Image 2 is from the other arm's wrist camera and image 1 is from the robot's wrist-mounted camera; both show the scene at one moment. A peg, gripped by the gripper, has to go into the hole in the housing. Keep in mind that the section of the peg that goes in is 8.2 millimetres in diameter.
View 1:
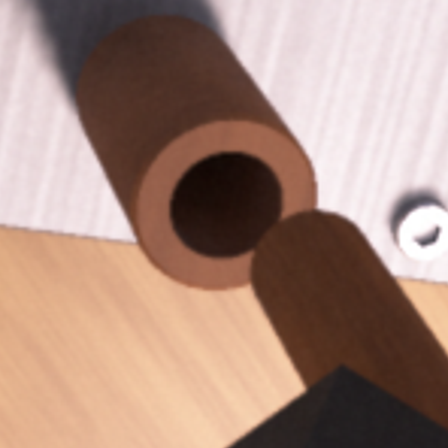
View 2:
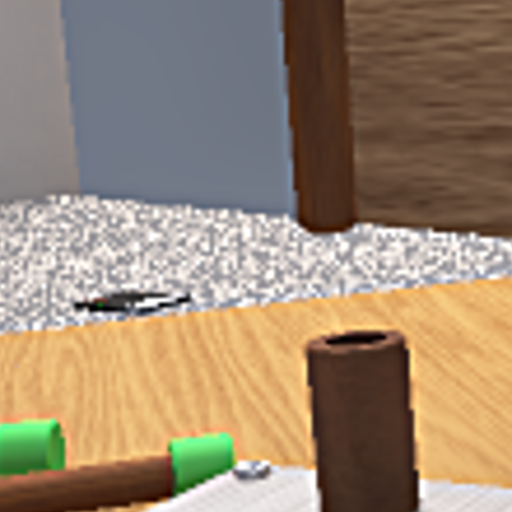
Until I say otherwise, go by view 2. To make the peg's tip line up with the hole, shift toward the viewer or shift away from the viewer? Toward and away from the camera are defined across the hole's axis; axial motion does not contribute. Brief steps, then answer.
View 2: leading end at [328, 231], hole at [355, 339]
View 1: leading end at [307, 260], hole at [226, 205]
Let g be the gap along the axis, d the offset away from view 2's camera, and s the offset to the right in view 2
s ≈ -2.4 mm
In view 2 it looks 14.6 mm out along the axis: 0.98 g + 0.2 d = 14.6
In view 1 it looks 5.8 mm out along the axis: 0.44 g + 0.89 d - 0.13 s = 5.8
Solving: g = 15.2 mm, d = -1.3 mm
Answer: Away
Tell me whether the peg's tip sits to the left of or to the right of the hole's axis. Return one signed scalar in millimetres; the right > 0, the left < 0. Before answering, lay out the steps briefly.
Leading end at [328, 231], hole at [355, 339]
Gap along the axis ≈ 15.2 mm
Pushed straight in, it lands at [337, 343]
Its miss has a component of 18.2 px to the left
Scale that way ≈ 7.46 px/mm
Offset = 18.2 / 7.46 = 2.4 mm
Answer: -2.4
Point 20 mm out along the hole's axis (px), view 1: [298, 325]
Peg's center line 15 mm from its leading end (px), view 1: [368, 359]
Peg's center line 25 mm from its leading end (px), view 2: [315, 40]
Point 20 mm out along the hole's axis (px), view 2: [343, 192]
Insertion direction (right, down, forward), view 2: [0.07, 0.99, 0.15]
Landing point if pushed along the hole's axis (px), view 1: [251, 175]
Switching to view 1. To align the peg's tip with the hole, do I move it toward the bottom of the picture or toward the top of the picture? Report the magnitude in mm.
Down, 2.1 mm
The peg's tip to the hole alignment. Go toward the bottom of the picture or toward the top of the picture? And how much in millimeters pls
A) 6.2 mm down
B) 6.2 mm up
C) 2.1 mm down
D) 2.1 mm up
C
